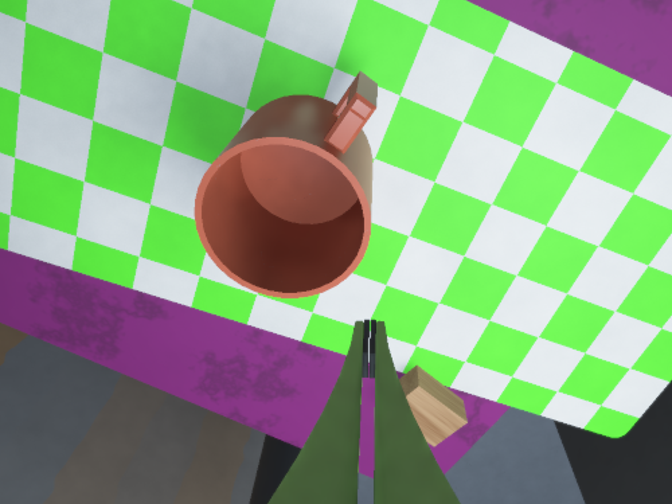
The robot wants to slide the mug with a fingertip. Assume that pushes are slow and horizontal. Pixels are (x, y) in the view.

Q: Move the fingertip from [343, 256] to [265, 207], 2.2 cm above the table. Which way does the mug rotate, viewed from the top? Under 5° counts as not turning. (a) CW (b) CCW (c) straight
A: a
